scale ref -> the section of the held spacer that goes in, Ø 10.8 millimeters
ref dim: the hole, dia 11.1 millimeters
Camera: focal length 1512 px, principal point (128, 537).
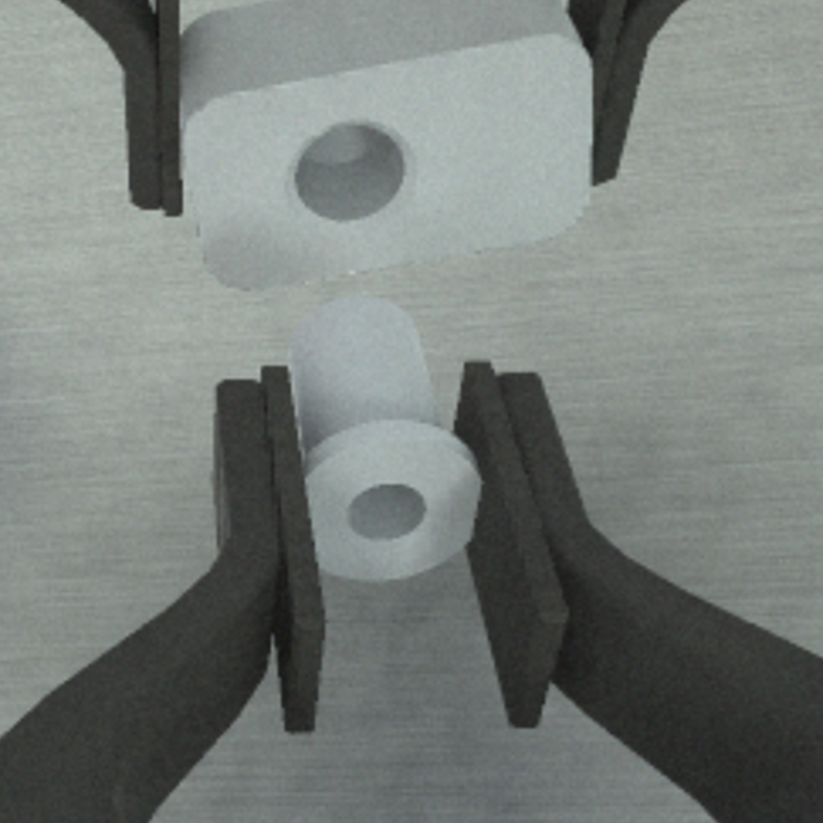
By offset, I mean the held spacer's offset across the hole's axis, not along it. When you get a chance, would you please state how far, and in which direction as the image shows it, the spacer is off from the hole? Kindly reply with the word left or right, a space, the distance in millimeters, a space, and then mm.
left 3.0 mm
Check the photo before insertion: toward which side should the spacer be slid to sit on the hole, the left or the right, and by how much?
The right, 3.0 mm
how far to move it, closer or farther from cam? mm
farther, 5.0 mm
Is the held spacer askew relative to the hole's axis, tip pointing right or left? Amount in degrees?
0°
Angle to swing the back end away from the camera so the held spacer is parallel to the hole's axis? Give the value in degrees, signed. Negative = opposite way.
0
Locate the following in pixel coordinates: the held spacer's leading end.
(353, 349)
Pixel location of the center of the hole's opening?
(351, 180)
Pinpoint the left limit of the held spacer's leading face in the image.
(289, 364)
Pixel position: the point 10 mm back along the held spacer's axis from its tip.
(368, 427)
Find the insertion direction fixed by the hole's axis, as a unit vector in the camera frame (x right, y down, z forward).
[-0.02, -0.70, 0.71]
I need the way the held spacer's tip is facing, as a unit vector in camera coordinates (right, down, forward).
[-0.02, -0.70, 0.71]
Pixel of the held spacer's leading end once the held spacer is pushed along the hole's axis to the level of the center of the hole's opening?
(311, 145)
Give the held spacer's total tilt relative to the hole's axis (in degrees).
0
